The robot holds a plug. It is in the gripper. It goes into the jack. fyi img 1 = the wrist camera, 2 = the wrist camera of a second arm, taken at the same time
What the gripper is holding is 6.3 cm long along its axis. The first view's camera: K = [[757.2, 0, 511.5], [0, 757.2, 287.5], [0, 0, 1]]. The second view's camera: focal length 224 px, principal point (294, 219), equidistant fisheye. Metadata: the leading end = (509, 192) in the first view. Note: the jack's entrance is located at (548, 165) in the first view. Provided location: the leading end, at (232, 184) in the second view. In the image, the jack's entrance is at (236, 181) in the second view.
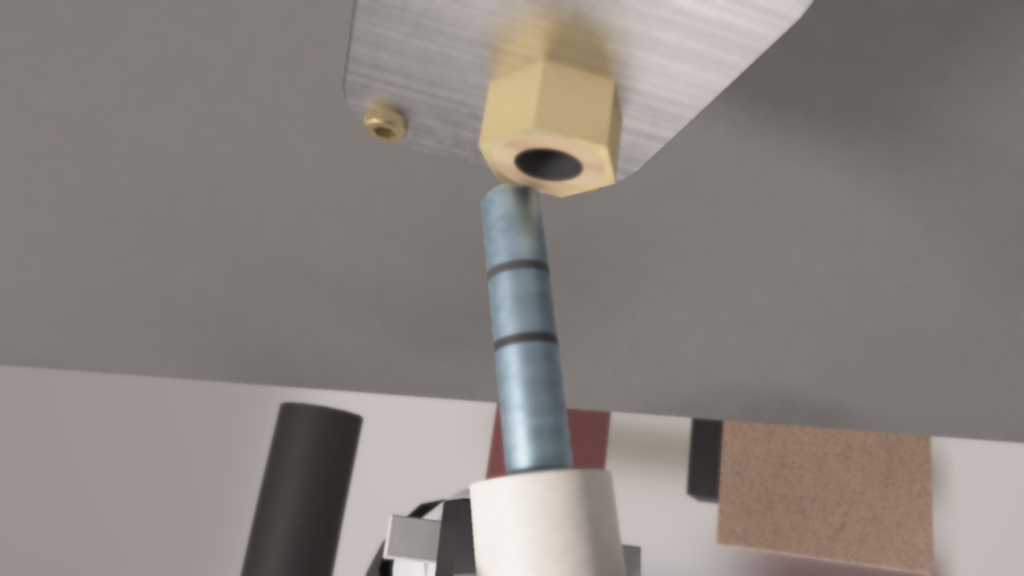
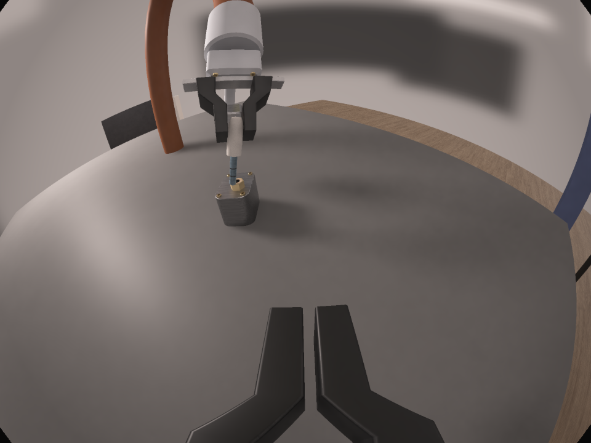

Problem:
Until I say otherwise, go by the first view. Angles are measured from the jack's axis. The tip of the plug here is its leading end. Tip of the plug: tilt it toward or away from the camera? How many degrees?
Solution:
Toward, 2°
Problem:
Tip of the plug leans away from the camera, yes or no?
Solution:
Yes
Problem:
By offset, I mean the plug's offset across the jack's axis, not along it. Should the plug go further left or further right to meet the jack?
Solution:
right
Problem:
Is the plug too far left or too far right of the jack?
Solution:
left
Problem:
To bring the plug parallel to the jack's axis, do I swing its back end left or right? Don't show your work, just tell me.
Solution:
left
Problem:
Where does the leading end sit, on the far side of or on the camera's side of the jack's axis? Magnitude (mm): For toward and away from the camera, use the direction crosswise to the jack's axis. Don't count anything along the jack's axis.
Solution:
6.2 mm to the far side
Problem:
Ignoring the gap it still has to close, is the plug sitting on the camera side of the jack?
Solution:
No
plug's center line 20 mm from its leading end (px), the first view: (529, 375)
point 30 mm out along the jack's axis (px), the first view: (503, 471)
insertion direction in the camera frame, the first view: [0.15, -0.94, 0.31]
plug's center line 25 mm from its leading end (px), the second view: (233, 159)
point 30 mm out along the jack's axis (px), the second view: (230, 152)
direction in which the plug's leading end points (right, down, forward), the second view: [-0.16, 0.81, 0.56]
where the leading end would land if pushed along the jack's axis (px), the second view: (232, 185)
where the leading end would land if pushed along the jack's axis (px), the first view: (510, 186)
